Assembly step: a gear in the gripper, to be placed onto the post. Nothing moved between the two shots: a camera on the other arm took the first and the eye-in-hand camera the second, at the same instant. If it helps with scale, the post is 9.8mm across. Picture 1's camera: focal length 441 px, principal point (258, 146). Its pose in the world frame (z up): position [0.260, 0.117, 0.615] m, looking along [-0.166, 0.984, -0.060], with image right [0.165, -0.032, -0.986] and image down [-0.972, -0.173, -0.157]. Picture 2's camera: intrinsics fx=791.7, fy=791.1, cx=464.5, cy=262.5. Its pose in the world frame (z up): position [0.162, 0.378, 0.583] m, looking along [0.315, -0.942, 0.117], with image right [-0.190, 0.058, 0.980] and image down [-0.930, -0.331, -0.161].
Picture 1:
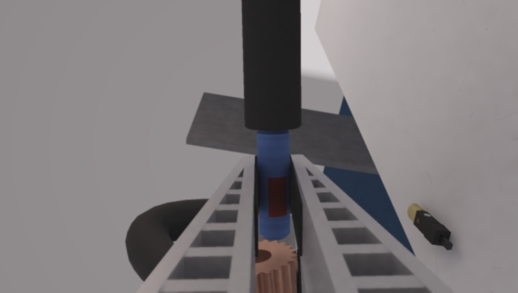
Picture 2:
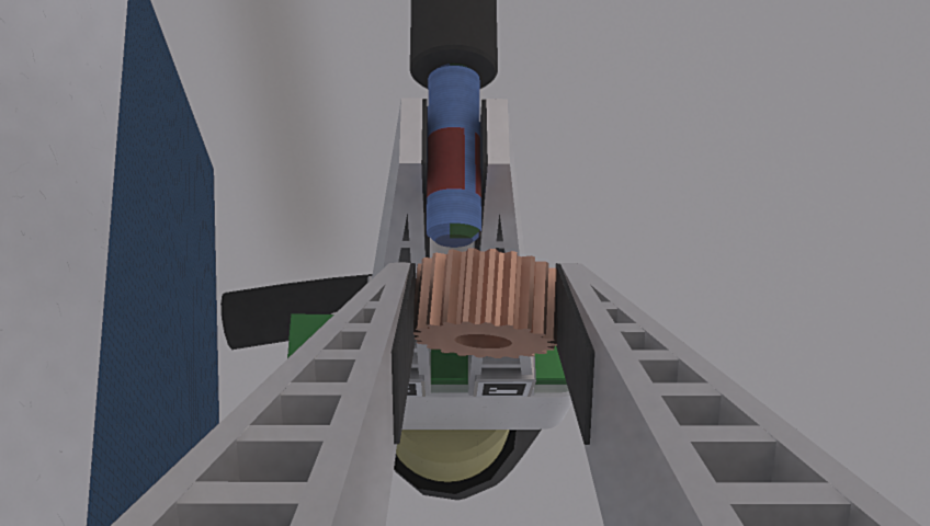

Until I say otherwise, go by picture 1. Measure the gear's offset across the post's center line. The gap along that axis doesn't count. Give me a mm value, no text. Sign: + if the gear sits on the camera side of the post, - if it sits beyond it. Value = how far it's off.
3.2

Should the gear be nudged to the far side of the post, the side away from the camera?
Yes

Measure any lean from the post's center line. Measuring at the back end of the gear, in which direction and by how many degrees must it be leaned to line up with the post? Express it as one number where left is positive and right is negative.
+4°

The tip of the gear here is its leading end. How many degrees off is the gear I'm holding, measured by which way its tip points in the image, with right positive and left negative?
-4°

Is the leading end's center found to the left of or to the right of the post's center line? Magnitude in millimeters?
6.1 mm left

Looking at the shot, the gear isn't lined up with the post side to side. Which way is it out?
Left

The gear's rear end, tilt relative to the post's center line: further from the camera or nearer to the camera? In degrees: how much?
1° further

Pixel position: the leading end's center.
(255, 256)

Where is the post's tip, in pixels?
(274, 236)

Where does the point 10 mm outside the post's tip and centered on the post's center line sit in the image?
(275, 266)

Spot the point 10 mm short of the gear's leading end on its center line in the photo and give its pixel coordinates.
(258, 286)

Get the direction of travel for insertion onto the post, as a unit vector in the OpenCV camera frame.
[-0.02, -0.99, -0.17]

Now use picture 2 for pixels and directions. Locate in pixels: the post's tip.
(454, 241)

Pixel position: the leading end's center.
(487, 273)

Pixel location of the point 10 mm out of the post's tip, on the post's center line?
(454, 295)

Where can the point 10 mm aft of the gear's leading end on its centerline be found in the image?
(484, 327)

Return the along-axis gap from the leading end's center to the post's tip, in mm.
5.0

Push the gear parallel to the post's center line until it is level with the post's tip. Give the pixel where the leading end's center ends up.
(487, 247)

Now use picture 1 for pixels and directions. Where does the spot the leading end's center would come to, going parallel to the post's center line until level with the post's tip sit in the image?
(255, 240)

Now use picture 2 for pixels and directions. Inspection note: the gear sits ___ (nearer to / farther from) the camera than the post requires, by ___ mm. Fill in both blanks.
Farther from, 3.4 mm

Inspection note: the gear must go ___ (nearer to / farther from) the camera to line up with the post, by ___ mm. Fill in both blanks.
Nearer to, 3.4 mm
